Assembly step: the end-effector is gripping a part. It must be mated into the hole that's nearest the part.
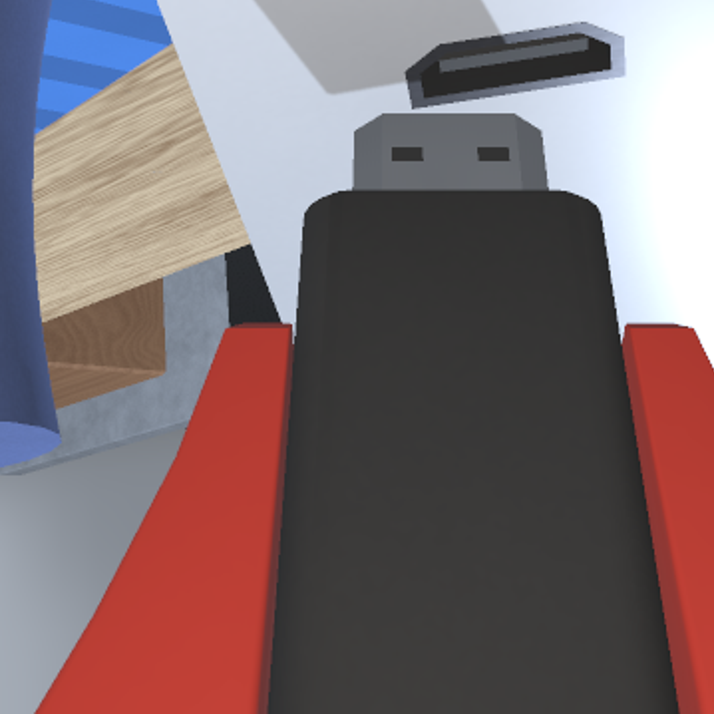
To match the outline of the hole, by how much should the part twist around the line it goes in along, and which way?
Anticlockwise, 8°.
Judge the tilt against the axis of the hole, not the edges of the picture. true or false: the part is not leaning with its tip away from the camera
false
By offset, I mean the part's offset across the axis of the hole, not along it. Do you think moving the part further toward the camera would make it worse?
No
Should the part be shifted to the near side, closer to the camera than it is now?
Yes
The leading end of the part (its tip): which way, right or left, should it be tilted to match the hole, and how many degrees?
Left, 4°
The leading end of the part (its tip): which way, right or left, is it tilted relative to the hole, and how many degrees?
Right, 4°
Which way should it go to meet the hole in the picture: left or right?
Right
